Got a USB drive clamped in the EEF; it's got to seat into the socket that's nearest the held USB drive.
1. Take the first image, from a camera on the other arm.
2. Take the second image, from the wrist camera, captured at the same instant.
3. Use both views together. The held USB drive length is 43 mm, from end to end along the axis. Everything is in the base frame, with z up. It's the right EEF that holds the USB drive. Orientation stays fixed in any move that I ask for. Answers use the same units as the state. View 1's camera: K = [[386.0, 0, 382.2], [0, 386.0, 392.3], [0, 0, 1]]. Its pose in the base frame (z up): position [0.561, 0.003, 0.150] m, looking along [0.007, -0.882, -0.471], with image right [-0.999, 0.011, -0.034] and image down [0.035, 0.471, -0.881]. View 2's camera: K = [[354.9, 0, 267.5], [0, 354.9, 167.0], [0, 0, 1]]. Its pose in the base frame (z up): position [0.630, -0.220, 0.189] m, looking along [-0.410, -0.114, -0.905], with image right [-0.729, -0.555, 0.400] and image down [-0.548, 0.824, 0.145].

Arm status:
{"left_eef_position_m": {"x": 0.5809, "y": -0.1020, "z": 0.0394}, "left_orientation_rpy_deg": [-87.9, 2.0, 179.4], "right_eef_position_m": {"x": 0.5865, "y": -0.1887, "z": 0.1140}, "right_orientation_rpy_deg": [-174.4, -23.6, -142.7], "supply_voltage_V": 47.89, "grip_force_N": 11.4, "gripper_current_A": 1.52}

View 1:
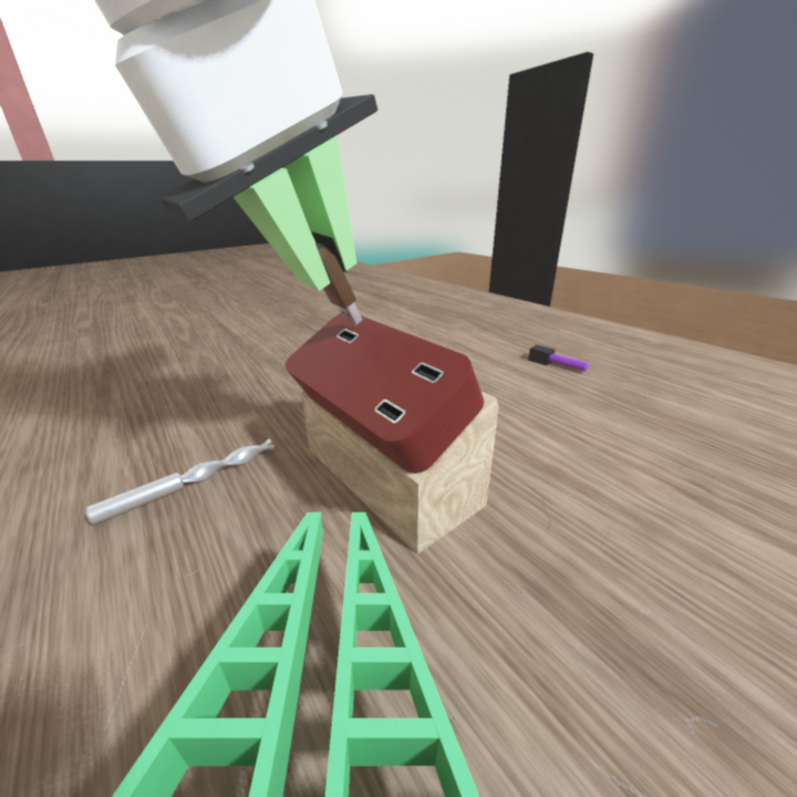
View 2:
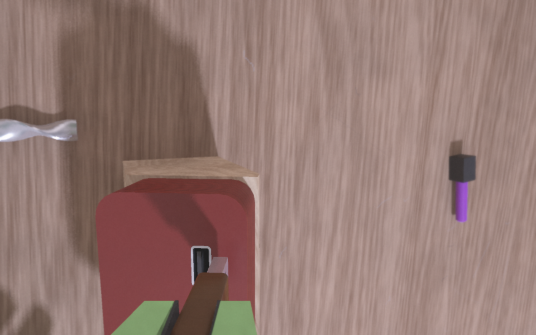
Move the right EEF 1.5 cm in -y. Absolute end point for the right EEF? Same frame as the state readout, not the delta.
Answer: {"x": 0.5865, "y": -0.2037, "z": 0.1140}

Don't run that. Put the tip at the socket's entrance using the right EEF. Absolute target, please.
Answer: {"x": 0.5900, "y": -0.1861, "z": 0.1061}
